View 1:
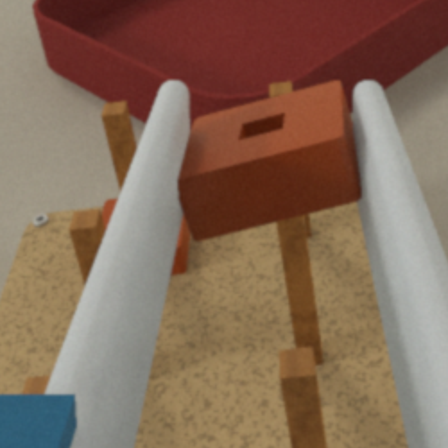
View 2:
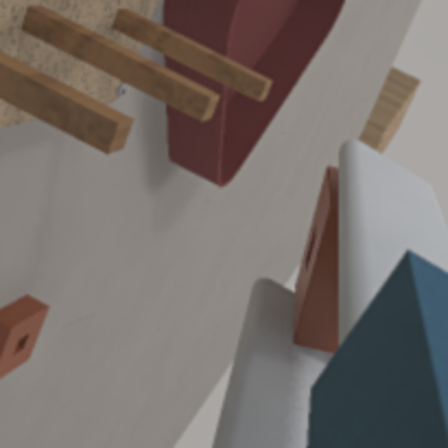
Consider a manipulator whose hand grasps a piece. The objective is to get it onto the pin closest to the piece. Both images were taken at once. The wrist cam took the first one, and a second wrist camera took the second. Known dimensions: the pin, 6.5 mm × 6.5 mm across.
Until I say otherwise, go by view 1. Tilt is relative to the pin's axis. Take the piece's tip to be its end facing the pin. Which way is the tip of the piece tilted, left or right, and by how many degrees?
Right, 9 degrees
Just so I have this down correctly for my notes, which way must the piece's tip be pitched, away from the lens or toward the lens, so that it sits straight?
Away
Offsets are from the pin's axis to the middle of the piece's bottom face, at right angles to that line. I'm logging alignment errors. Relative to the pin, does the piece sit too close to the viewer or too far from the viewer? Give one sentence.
It sits too close to the viewer.
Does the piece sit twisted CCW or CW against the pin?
It sits twisted 2° CW.
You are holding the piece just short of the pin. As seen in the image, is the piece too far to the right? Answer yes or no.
Yes
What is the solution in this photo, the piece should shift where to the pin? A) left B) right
A
